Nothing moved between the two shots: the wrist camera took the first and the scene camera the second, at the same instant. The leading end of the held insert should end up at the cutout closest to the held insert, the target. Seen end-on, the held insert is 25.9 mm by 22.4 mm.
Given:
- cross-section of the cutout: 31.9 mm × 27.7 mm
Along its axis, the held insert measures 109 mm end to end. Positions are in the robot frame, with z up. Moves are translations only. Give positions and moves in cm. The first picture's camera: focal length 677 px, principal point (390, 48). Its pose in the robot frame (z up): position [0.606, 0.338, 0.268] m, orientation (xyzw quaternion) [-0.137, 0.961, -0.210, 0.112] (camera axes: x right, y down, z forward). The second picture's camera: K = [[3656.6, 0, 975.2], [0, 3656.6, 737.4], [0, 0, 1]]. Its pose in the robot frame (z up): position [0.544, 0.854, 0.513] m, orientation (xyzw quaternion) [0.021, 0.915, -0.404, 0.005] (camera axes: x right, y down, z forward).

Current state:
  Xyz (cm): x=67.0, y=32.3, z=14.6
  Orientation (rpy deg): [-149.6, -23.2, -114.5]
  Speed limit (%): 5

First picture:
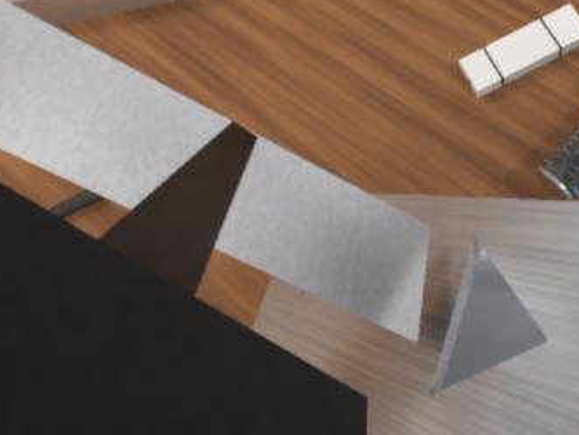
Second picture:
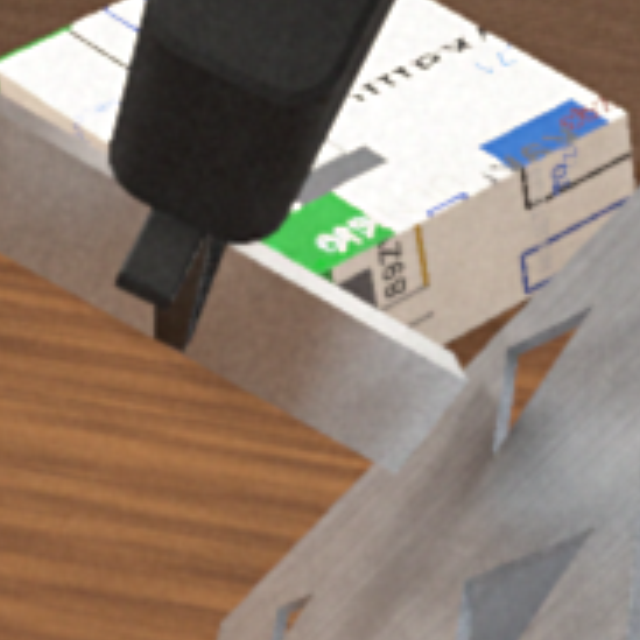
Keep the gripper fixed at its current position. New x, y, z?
x=67.0, y=32.3, z=14.6
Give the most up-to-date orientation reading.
[-149.6, -23.2, -114.5]
